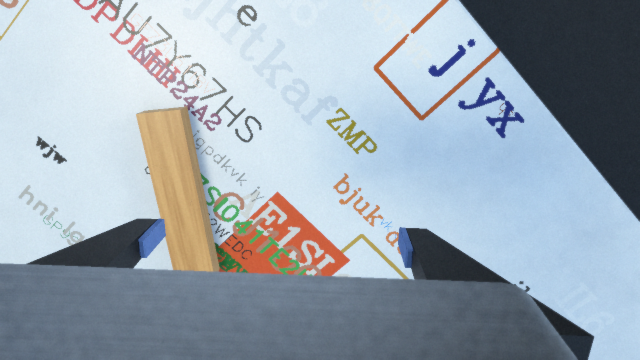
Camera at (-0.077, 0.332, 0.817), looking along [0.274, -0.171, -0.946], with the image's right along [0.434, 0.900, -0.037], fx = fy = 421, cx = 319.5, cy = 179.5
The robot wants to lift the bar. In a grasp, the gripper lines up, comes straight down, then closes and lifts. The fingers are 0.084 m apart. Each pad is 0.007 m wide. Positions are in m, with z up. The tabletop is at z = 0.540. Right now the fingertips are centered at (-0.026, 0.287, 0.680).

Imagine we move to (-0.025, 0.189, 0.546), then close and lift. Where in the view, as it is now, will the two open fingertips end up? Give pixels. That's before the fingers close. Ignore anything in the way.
(122, 198) and (241, 202)

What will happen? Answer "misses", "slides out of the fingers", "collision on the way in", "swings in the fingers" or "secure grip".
secure grip
